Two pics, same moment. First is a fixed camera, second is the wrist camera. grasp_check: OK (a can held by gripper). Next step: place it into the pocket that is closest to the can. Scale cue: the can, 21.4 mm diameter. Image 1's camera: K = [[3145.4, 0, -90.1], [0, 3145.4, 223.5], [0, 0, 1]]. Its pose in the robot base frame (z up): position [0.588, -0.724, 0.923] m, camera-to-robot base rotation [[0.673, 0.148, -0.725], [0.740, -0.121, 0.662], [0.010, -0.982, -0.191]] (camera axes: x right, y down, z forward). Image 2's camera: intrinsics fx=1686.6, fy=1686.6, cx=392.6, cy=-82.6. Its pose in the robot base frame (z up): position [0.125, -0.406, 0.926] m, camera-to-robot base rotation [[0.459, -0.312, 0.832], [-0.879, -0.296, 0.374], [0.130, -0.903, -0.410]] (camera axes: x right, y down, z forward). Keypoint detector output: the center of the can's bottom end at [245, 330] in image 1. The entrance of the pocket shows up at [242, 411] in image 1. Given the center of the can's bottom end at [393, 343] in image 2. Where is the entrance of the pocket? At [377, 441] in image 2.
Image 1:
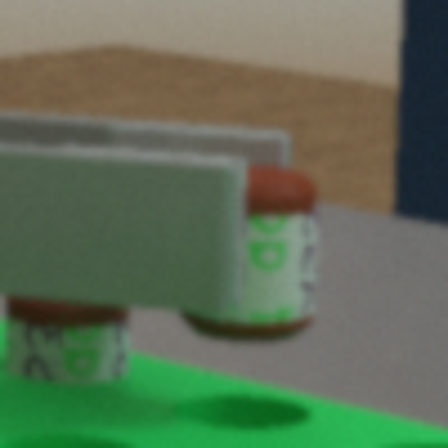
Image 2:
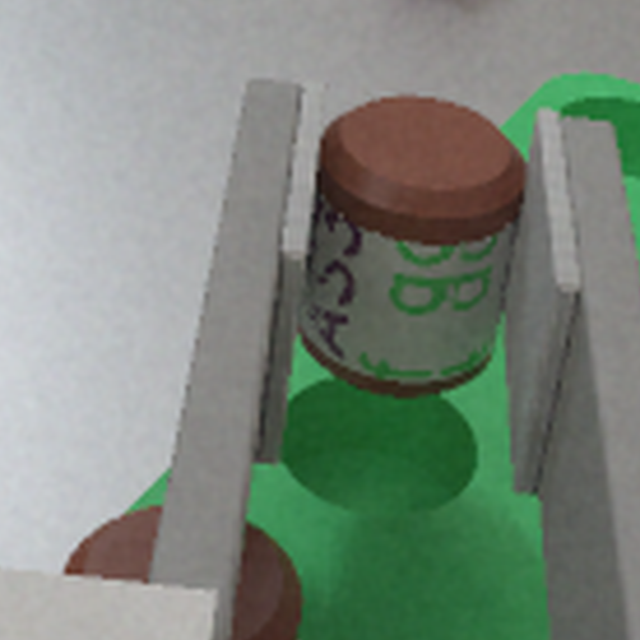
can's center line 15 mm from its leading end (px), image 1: [248, 238]
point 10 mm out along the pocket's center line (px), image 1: [244, 351]
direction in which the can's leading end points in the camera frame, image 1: [-0.01, 0.98, 0.19]
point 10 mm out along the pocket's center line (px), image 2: [389, 369]
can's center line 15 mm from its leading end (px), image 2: [412, 227]
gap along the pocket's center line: 13.4 mm
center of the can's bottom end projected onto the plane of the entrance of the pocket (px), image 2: [377, 440]
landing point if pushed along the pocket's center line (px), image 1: [242, 411]
